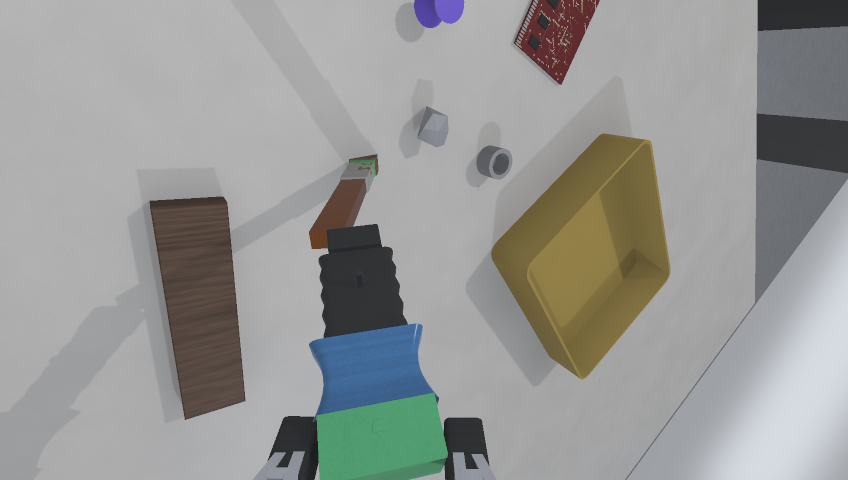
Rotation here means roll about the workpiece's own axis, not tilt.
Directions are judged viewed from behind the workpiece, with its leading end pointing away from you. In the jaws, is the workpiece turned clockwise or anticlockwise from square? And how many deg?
clockwise, 3°
